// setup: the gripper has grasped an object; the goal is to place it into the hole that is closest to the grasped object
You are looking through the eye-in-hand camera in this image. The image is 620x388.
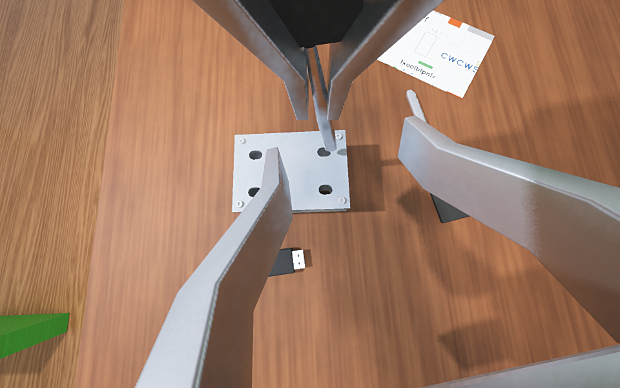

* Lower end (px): (331,149)
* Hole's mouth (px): (324,151)
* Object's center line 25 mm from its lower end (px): (327,133)
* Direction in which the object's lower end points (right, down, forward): [0.18, 0.17, 0.97]
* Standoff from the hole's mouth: 0.7 cm
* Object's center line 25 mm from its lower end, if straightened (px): (333,132)
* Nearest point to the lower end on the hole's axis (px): (324,148)
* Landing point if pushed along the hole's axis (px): (330,153)
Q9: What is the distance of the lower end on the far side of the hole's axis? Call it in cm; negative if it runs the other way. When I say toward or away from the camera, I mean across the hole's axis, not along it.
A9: -0.1
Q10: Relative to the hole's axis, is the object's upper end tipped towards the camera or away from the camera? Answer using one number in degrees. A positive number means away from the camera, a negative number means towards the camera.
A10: -1
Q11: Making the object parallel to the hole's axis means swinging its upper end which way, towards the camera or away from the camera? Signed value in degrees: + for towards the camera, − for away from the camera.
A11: -1
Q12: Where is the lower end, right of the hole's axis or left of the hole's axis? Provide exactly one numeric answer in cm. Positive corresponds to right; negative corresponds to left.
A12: 0.5
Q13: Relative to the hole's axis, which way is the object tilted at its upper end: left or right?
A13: Left
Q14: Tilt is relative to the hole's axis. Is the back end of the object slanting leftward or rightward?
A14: It slants leftward.
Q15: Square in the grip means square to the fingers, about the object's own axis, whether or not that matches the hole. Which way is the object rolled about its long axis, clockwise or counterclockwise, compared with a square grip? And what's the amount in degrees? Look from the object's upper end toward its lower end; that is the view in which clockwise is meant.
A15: 0 degrees
